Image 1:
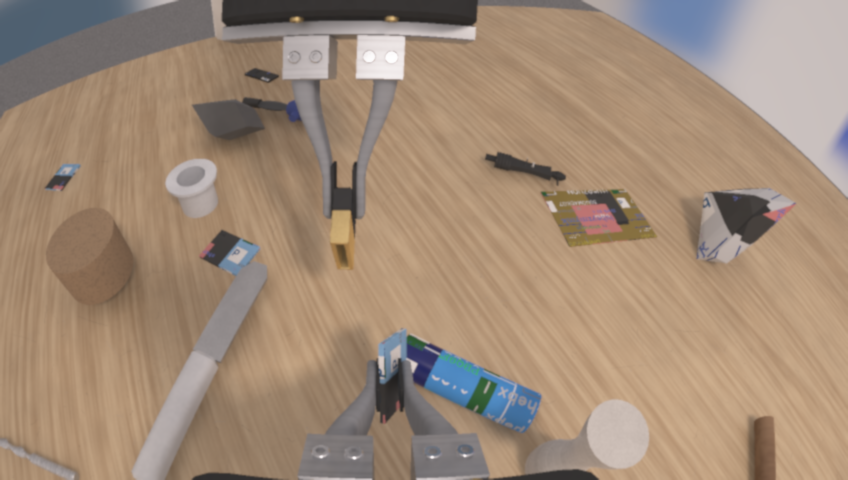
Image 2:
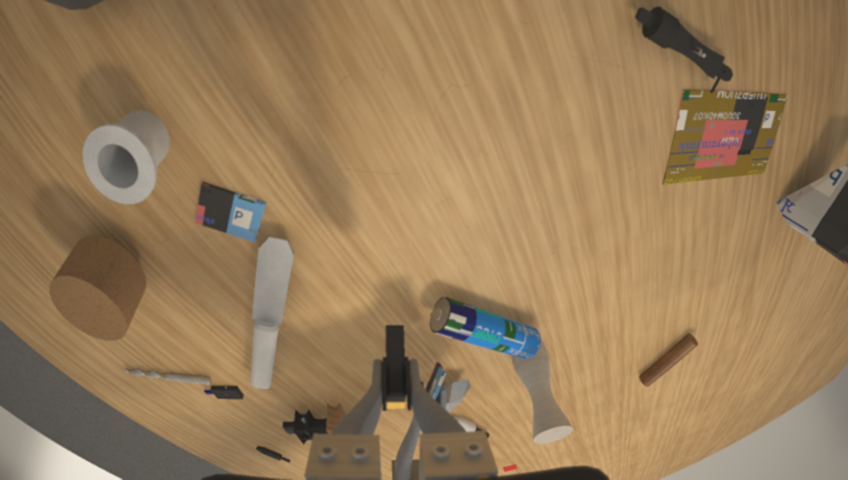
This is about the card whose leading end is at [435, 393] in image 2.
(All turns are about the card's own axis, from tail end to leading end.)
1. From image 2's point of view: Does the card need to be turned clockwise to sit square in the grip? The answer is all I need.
No

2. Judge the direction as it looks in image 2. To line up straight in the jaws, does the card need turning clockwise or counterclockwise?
Counterclockwise

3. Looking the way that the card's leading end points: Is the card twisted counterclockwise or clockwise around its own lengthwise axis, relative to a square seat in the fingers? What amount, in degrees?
22.2° counterclockwise
